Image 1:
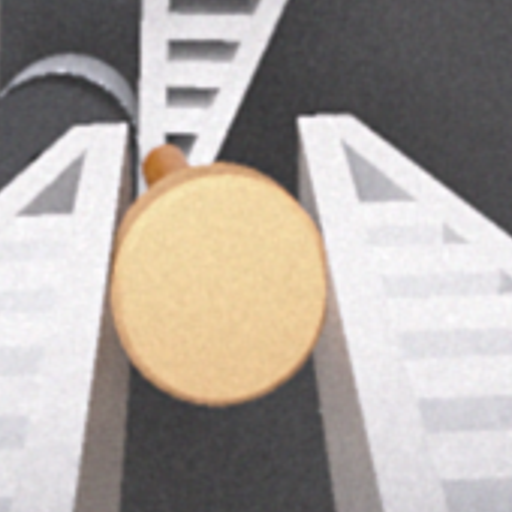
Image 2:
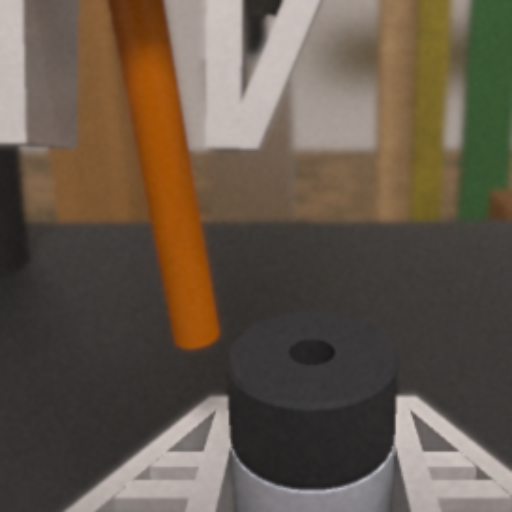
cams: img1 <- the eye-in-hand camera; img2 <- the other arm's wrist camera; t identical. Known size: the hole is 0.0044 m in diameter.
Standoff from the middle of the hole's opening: 2.7 mm
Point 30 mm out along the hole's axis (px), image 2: [309, 26]
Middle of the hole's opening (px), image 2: [312, 351]
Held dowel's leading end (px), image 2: [196, 335]
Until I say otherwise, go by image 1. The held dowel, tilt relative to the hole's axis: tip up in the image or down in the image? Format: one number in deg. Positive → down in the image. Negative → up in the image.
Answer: 2
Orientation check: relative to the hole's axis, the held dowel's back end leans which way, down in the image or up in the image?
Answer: Up
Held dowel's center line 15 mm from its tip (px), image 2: [169, 183]
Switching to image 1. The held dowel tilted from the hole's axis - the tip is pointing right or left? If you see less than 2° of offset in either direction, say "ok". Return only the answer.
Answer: Left
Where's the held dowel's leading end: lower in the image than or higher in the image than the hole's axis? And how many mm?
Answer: 1.1 mm higher
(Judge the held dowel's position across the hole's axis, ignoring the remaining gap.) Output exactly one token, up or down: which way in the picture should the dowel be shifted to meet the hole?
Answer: down
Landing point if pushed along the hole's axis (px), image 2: [198, 360]
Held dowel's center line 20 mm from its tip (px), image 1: [190, 221]
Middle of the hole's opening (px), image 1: [48, 175]
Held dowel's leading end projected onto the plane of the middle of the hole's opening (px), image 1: [164, 161]
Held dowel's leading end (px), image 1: [164, 168]
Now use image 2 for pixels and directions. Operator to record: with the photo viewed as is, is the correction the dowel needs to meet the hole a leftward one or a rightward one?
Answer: Rightward
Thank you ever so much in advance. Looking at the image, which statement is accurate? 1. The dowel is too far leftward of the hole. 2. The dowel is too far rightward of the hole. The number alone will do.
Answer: 1
